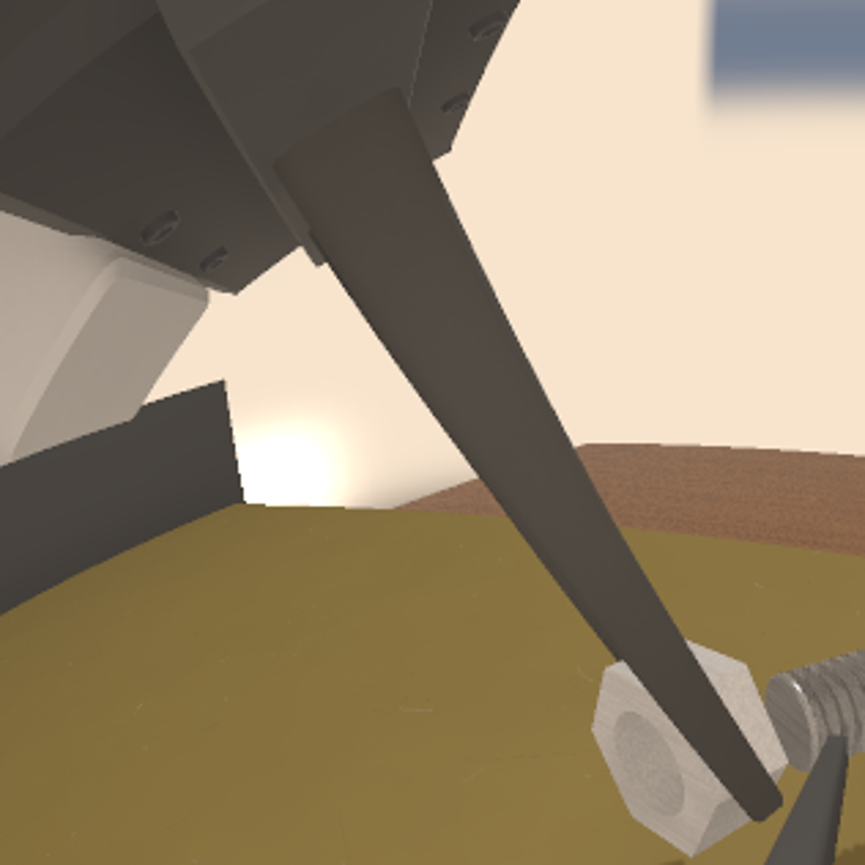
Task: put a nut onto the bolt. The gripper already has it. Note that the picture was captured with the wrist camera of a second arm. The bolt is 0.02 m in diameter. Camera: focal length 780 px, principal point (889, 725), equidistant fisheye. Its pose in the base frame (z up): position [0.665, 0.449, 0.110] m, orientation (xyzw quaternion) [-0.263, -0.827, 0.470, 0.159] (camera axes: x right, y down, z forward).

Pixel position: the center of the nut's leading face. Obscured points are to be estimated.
(719, 726)
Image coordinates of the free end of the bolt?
(787, 724)
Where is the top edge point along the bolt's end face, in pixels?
(772, 678)
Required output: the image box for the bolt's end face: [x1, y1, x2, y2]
[764, 677, 812, 770]
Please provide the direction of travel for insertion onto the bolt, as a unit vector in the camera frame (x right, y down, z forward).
[0.81, -0.29, 0.51]
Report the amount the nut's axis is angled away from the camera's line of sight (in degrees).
57
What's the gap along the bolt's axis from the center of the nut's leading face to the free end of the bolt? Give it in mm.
11.3 mm
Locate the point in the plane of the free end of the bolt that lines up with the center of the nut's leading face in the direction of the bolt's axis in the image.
(771, 710)
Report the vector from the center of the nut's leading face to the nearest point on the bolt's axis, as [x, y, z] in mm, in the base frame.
[0.0, 6.1, -0.2]
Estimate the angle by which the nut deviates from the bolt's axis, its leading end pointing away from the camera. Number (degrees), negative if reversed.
14
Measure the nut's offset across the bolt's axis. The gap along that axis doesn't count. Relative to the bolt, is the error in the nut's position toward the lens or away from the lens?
Away from the lens
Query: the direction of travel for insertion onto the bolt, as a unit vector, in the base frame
[-1.00, 0.00, 0.00]
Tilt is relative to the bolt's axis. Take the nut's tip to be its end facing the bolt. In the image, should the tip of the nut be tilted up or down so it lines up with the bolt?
down
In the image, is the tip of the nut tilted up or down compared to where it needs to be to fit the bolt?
up
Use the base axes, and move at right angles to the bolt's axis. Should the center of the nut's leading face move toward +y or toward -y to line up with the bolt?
+y
